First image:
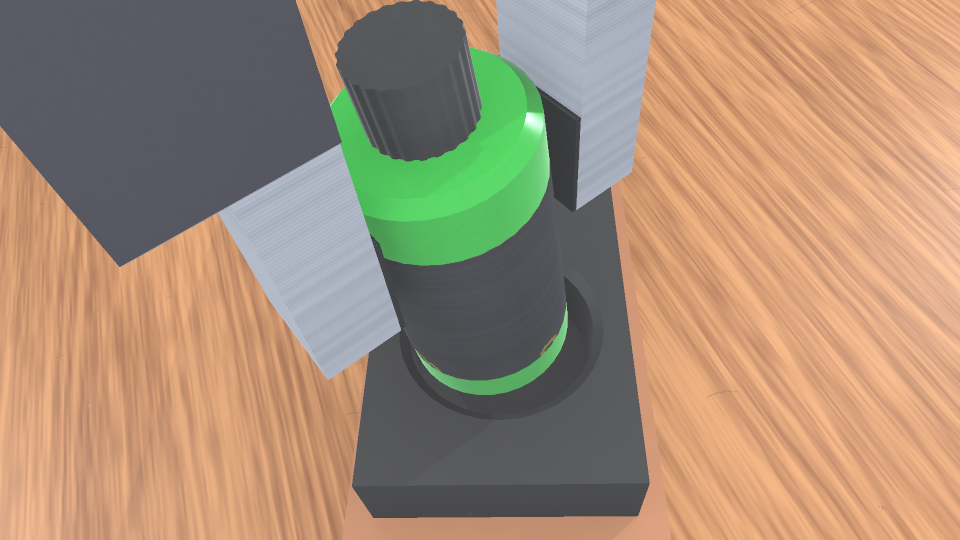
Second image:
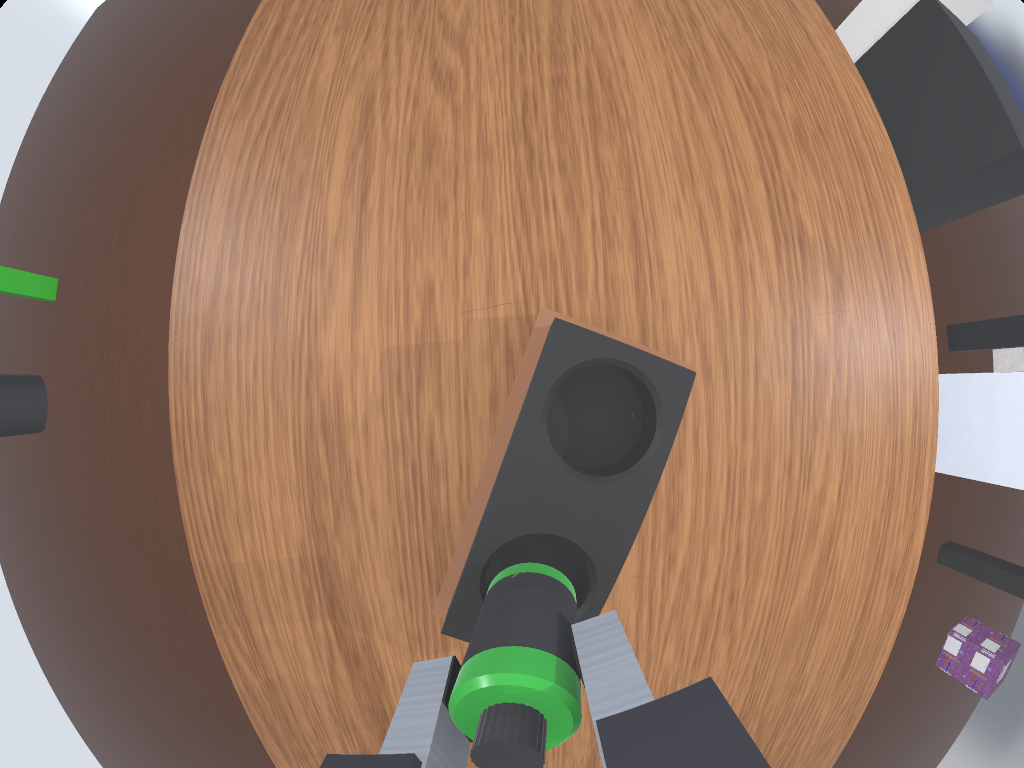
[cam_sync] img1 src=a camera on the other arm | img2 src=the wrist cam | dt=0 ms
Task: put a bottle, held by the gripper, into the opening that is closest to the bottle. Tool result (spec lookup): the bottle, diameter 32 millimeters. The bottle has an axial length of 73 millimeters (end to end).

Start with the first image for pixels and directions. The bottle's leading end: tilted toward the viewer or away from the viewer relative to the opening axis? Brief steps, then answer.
If it were straight, the bottle would be seen about 32° from end-on
It's seen about 29° from end-on
Its tail end leans 32 - 29 = 3° toward the viewer, so its leading end points away from the viewer
Answer: Away
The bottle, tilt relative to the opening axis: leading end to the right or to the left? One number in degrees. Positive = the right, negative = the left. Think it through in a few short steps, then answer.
Leading end at (490, 326)
50 mm back along its center line: (440, 168)
If it were straight, that would be at (468, 149)
The difference has a component of 30.3 px to the left
At about 6.77 px/mm, that's 30.3 / 6.77 = 4.5 mm
Its tail end leans asin(4.5 / 50) = 5° that way, so its leading end points to the right
Answer: 5
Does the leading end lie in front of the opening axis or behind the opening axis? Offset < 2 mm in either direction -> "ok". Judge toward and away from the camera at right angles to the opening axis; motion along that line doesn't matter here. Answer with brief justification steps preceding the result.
The first image: leading end at (490, 326), opening at (500, 324)
The second image: leading end at (531, 597), opening at (538, 586)
Let g be the gap along the axis, d the offset away from the first image's camera, and s the offset to the right in the first image
s ≈ -2.0 mm
In the first image it looks -0.1 mm out along the axis: 0.53 g + 0.85 d + 0.01 s = -0.1
In the second image it looks 3.9 mm out along the axis: 0.48 g - 0.82 d + 0.3 s = 3.9
Solving: g = 4.5 mm, d = -2.9 mm
Answer: In front
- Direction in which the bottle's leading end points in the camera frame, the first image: [0.16, 0.53, 0.83]
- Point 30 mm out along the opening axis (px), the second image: (543, 631)
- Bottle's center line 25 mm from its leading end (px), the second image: (526, 638)
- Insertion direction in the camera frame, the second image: [0.01, -0.01, 1.00]
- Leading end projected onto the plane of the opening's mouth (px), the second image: (531, 592)
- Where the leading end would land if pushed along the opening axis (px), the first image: (492, 337)
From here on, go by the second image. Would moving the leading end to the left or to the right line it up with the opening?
Right
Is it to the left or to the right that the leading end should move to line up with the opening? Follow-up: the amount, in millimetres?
2.9 mm right
